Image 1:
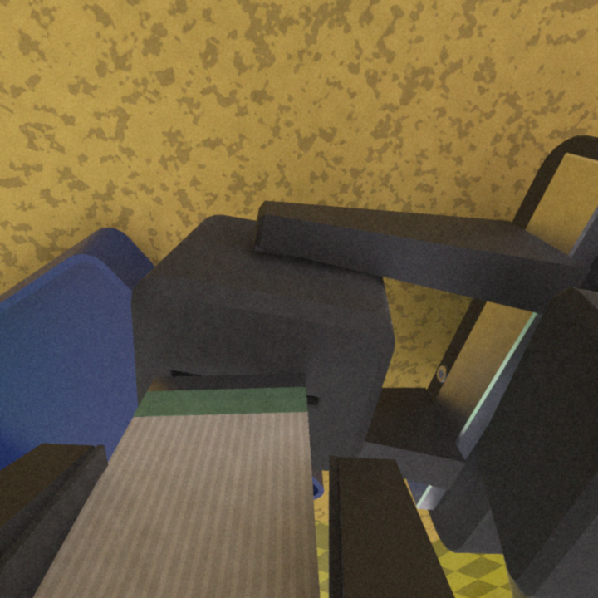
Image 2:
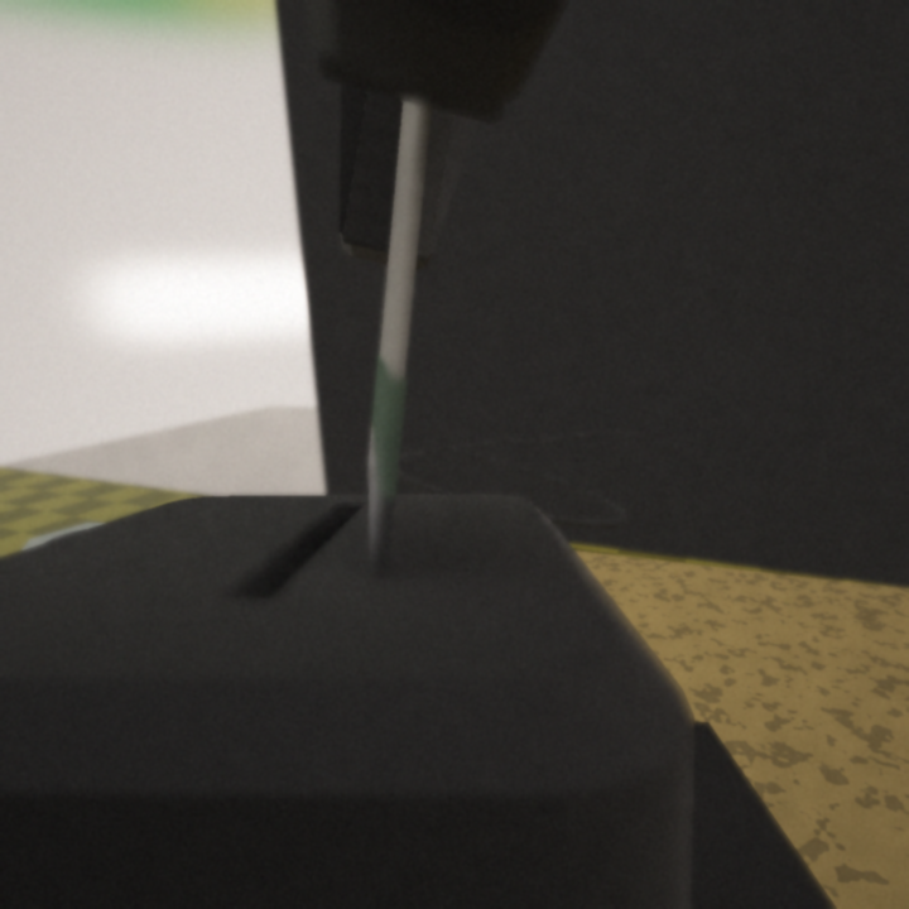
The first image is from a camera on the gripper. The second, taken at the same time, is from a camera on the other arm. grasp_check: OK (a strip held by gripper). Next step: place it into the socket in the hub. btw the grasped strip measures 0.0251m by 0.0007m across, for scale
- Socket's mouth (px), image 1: [243, 388]
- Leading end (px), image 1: [230, 376]
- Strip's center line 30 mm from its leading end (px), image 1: [187, 550]
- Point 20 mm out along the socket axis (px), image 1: [210, 491]
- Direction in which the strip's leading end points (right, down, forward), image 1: [-0.02, -0.37, 0.93]
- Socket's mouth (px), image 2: [315, 535]
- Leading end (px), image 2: [374, 503]
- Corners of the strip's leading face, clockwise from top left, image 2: [368, 465], [376, 465], [386, 571], [372, 570]
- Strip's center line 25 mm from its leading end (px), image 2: [410, 127]
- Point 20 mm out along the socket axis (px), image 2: [307, 234]
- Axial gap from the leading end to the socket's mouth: 1.8 mm
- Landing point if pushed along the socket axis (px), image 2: [375, 528]
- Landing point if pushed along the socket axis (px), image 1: [232, 370]
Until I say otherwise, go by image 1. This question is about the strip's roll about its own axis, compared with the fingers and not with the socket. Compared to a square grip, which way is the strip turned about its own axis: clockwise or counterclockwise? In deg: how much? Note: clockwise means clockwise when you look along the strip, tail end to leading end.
0 degrees
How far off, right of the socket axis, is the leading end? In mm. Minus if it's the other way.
-2.9
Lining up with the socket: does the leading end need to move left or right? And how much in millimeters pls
Right, 2.9 mm
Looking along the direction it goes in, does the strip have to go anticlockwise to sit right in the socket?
No
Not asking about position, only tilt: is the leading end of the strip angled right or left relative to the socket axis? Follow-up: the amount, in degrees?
Left, 5 degrees
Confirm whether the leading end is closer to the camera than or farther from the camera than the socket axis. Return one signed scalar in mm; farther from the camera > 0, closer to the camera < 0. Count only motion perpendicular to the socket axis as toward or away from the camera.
-3.3
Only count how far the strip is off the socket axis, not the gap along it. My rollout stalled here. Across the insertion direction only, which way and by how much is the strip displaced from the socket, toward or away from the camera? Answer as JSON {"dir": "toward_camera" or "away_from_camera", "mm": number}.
{"dir": "toward_camera", "mm": 3.3}
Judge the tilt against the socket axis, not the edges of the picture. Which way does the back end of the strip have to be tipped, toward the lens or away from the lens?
Away from the lens
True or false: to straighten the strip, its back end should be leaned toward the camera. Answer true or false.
false
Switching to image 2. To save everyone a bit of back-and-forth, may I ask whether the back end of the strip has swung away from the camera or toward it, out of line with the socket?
Toward
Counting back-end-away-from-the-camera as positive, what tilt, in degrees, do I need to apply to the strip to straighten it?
7 degrees
